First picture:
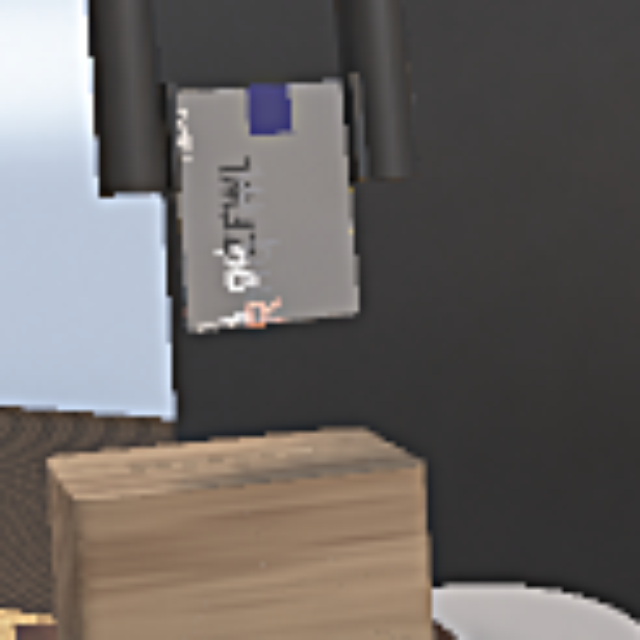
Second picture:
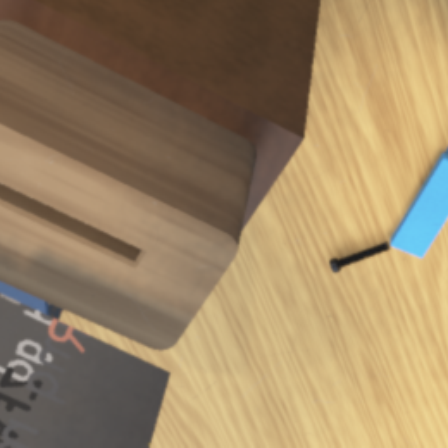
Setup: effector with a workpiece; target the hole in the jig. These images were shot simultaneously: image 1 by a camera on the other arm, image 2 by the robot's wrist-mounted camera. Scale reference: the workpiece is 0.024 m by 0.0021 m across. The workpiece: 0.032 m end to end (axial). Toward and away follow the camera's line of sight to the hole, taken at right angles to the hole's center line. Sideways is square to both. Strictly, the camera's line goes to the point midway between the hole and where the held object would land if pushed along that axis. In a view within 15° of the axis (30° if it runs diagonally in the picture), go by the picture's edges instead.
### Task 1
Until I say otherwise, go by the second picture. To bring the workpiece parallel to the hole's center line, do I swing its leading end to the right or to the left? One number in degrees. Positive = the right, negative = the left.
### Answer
-1
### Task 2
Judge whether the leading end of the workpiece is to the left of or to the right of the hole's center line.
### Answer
Right
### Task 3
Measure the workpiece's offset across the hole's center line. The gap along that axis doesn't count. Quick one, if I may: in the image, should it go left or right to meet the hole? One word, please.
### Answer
left
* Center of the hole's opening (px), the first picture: (220, 458)
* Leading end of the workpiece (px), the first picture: (273, 322)
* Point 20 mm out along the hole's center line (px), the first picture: (212, 309)
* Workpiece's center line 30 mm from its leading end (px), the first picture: (255, 101)
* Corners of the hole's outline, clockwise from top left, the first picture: (129, 465), (303, 448), (310, 452), (133, 469)
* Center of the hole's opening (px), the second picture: (57, 221)
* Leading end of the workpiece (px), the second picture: (80, 336)
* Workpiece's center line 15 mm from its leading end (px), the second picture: (38, 434)
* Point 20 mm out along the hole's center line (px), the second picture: (6, 323)
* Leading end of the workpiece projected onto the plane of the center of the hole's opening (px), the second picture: (115, 245)
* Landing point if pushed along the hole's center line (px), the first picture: (280, 452)
